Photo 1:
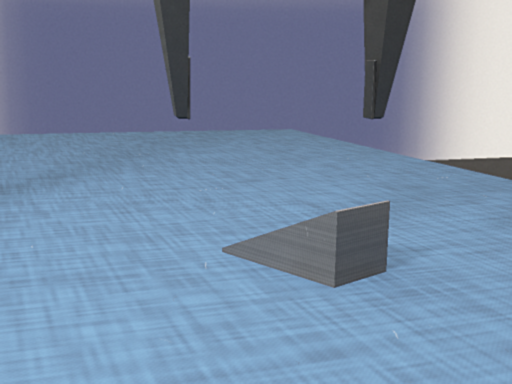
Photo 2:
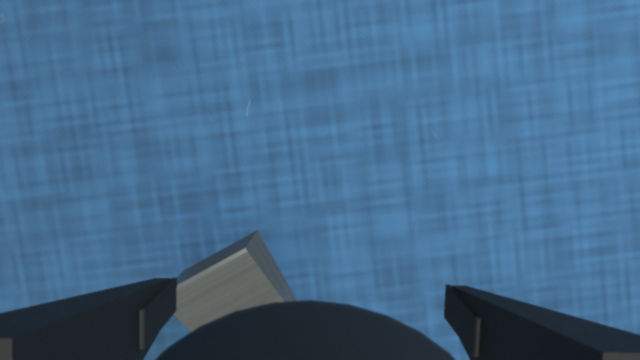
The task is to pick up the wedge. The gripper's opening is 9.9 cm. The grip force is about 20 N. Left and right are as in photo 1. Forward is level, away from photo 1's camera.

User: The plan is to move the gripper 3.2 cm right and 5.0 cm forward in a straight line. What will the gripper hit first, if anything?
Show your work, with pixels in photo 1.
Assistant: Path of the gripper's tip: (280, 118) to (329, 112)
Height above the table: 9.6 cm to 9.6 cm
Nothing is in the way.
Answer: Nothing
